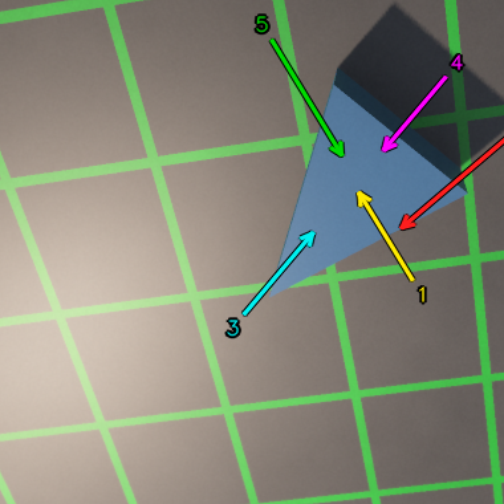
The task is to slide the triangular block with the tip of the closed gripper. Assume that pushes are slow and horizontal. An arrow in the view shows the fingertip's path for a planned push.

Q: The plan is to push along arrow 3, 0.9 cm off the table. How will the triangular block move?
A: It slides along with almost no turn.
